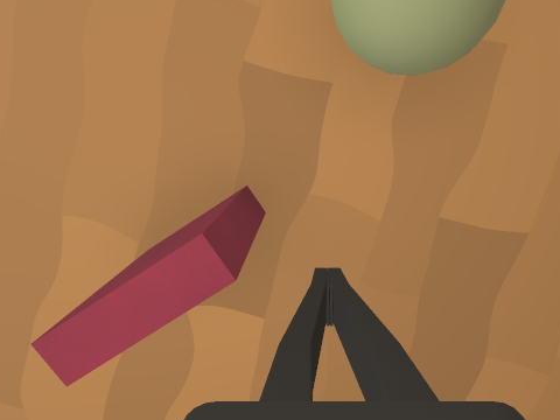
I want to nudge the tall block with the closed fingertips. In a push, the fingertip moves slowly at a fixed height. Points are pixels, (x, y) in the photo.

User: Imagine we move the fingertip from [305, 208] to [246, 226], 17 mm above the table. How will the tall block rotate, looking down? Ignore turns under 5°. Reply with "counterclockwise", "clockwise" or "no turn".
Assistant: no turn
